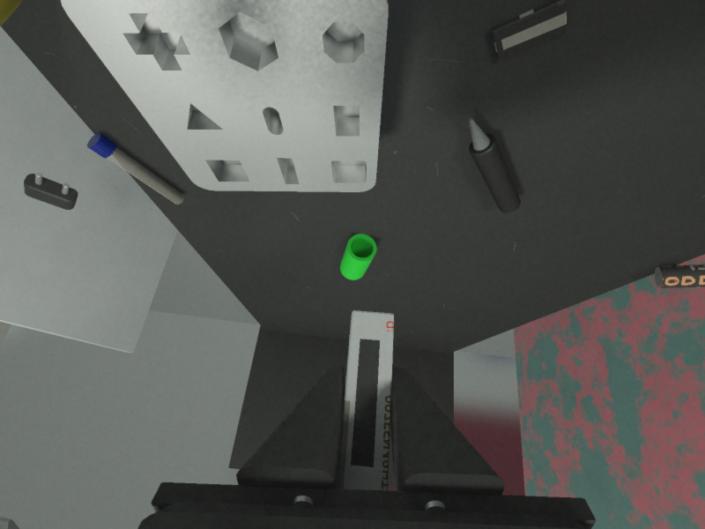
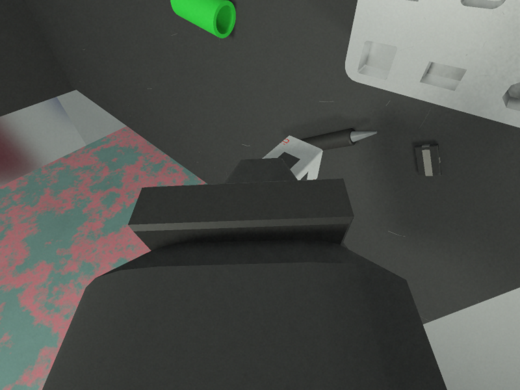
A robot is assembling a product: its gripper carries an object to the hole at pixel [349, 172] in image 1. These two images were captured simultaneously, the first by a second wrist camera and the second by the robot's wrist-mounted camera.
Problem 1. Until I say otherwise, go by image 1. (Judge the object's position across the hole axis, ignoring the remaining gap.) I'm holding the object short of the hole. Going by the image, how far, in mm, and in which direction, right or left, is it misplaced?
12.6 mm, right
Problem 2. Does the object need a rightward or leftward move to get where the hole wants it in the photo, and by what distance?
Leftward, 12.6 mm
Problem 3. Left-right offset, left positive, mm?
-12.6 mm
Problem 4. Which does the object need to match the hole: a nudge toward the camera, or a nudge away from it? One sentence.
It needs a nudge away from the camera.
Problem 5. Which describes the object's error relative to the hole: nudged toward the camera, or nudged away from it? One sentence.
It's nudged toward the camera.
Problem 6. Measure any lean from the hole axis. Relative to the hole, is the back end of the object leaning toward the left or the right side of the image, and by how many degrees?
Toward the left side, 3.3 degrees
